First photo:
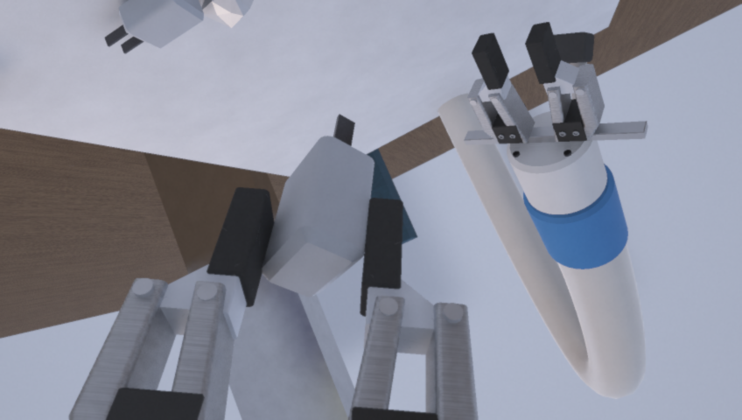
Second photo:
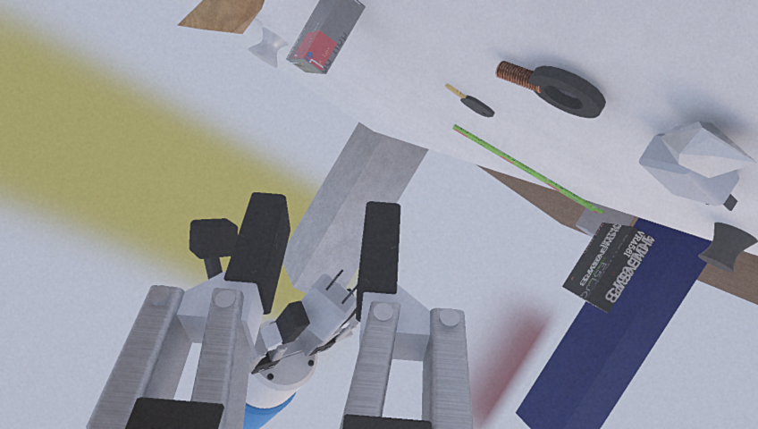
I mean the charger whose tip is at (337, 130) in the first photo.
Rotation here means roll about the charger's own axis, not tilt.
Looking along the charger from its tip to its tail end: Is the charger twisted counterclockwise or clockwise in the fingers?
Counterclockwise
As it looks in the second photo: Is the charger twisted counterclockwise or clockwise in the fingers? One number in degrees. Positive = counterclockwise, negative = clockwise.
31
